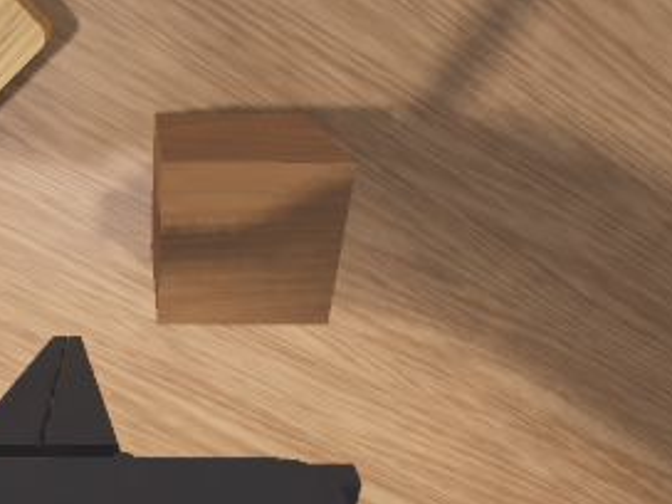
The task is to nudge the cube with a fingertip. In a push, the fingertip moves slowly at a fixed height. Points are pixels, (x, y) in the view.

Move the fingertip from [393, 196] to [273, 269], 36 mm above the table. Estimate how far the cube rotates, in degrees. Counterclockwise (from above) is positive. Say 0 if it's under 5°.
-26
